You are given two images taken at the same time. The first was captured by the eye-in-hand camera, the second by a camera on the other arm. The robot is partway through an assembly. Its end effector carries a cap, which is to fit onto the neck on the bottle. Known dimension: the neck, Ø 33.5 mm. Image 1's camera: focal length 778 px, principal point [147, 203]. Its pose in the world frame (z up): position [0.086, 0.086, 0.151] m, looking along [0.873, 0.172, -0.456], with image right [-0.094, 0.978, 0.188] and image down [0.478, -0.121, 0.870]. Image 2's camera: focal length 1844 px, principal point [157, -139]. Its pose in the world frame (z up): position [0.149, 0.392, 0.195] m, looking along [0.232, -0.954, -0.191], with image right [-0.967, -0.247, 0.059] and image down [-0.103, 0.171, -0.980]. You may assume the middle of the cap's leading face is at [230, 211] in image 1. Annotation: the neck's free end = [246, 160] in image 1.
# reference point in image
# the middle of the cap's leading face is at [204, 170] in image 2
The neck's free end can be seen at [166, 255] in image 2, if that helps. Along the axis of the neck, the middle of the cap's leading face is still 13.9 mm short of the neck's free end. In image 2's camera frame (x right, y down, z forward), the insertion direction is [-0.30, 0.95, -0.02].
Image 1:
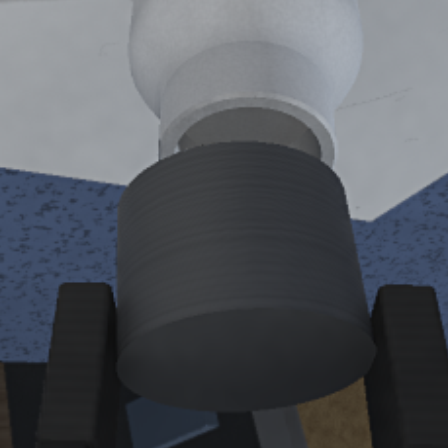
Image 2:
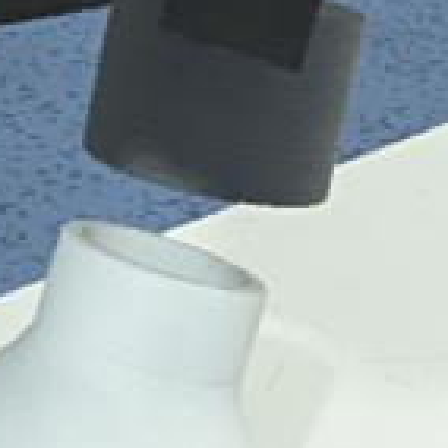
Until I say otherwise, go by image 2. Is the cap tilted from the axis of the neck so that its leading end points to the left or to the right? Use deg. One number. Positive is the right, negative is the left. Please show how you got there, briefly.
Leading end at [204, 170]
10 mm back along its center line: [217, 108]
If it were straight, that would be at [223, 109]
The difference has a component of 5.6 px to the left
At about 6.4 px/mm, that's 5.6 / 6.4 = 0.9 mm
Its tail end leans asin(0.9 / 10) = 5° that way, so its leading end points to the right
Answer: 5
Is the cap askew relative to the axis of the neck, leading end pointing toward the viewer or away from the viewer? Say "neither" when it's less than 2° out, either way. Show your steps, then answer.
If it were straight, the cap would be seen about 83° from end-on
It's seen about 79° from end-on
Its tail end leans 83 - 79 = 4° toward the viewer, so its leading end points away from the viewer
Answer: Away
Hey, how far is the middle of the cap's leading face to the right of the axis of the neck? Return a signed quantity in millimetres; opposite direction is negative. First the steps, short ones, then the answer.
Leading end at [204, 170], neck at [166, 255]
Gap along the axis ≈ 13.9 mm
Pushed straight on, it lands at [178, 255]
Its miss has a component of 10.9 px to the right
Scale that way ≈ 6.44 px/mm
Offset = 10.9 / 6.44 = 1.7 mm
Answer: 1.7
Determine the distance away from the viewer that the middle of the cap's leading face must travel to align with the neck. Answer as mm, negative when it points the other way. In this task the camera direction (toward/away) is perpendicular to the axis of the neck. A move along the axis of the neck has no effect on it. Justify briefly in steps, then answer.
Image 2: leading end at [204, 170], neck at [166, 255]
Image 1: leading end at [230, 211], neck at [246, 160]
Let g be the gap along the axis, d the offset away from image 2's camera, and s the offset to the right in image 2
s ≈ 1.7 mm
In image 2 it looks 14.2 mm out along the axis: 0.98 g + 0.17 d = 14.2
In image 1 it looks -3.2 mm across the axis (right is positive): -1.0 d + 0.05 s = -3.2
Solving: g = 13.9 mm, d = 3.3 mm
Answer: -3.3
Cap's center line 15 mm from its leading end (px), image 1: [237, 287]
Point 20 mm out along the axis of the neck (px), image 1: [249, 245]
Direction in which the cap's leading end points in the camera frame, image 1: [-0.02, -0.82, 0.57]
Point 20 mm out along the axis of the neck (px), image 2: [204, 131]
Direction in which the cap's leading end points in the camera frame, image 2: [-0.21, 0.98, 0.04]
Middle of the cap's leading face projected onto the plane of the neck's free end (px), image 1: [229, 154]
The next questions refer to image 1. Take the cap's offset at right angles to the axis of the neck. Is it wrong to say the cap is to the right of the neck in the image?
Yes
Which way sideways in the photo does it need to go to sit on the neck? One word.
right
